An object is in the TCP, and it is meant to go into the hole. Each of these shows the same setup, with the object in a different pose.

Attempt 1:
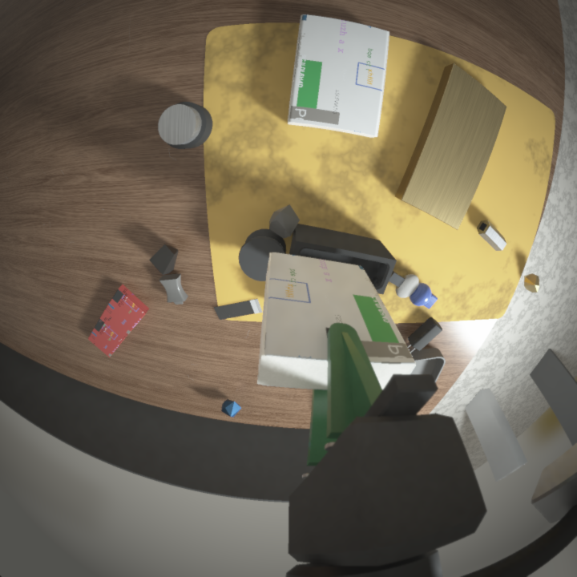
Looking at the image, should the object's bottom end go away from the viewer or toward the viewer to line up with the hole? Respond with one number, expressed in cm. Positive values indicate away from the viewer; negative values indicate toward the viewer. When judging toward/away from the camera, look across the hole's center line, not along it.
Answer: 1.24
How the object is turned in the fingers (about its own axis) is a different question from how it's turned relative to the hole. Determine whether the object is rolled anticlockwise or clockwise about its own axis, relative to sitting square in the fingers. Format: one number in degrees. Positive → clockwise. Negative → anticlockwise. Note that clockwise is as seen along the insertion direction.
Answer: 0.0
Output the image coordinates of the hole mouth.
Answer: [343, 269]
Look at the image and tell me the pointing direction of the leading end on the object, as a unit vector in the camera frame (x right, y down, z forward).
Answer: [-0.03, -0.50, 0.87]

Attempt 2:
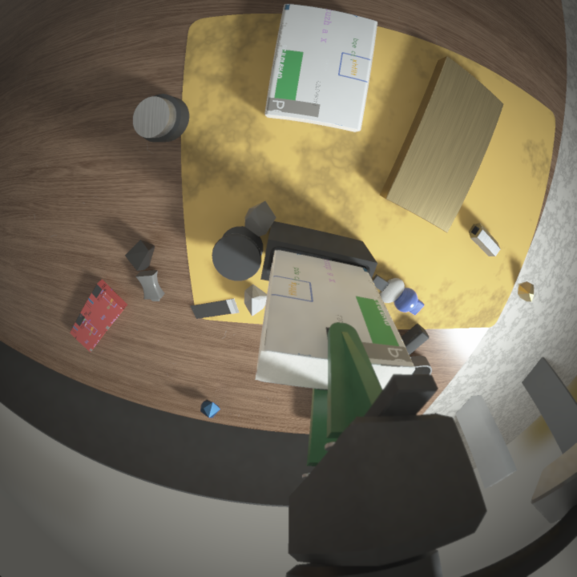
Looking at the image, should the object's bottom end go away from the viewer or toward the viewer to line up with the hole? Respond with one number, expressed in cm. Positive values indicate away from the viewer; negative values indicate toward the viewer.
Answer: 0.00
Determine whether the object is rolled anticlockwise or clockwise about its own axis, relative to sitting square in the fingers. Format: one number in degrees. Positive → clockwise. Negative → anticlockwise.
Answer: 2.1
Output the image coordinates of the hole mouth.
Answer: [319, 271]
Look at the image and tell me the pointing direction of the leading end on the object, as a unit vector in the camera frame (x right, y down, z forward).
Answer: [0.00, -0.50, 0.87]

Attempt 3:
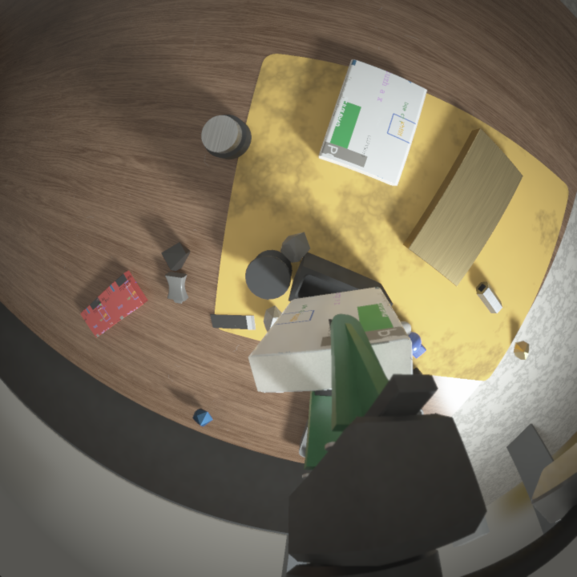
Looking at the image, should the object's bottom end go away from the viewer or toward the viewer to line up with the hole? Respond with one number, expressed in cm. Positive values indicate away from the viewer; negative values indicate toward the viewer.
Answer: 0.44
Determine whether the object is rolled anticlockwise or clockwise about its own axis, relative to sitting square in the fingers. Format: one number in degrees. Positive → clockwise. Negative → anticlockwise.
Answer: -25.3
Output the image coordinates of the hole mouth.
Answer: [341, 302]
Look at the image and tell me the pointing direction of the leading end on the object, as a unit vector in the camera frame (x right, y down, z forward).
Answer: [0.20, -0.19, 0.96]

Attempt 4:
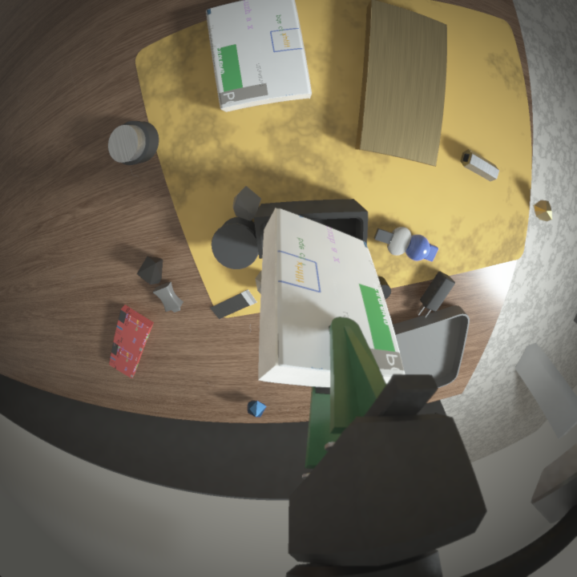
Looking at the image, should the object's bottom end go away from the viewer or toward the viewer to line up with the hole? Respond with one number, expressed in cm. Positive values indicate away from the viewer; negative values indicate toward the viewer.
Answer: 0.40
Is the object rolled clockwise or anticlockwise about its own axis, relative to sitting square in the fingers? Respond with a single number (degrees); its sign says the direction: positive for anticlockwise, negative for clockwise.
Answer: -13.9
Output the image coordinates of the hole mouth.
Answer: [312, 235]
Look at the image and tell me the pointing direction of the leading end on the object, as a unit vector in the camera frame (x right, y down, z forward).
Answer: [-0.04, -0.77, 0.64]

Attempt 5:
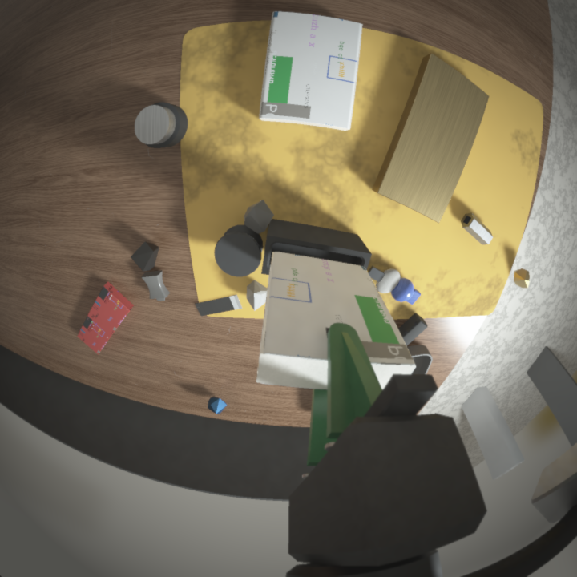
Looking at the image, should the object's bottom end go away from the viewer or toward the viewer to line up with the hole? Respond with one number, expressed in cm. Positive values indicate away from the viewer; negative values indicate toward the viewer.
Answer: -0.01
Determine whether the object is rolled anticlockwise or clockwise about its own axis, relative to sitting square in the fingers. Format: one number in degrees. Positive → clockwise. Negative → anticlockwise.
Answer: 0.0
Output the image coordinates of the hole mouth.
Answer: [316, 263]
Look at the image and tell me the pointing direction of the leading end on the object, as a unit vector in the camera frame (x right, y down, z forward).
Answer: [-0.01, -0.50, 0.87]

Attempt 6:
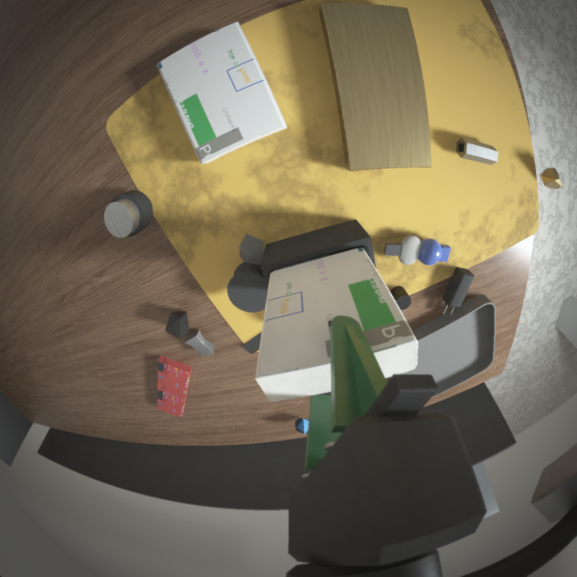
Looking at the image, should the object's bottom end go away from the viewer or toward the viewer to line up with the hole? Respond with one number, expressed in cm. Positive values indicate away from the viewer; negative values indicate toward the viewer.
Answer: 0.05
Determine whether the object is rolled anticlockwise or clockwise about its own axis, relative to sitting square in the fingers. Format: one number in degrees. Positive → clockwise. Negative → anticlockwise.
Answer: -27.6
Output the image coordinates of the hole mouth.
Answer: [320, 271]
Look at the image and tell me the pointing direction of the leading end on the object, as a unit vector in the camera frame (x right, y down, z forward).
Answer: [0.01, -0.50, 0.87]
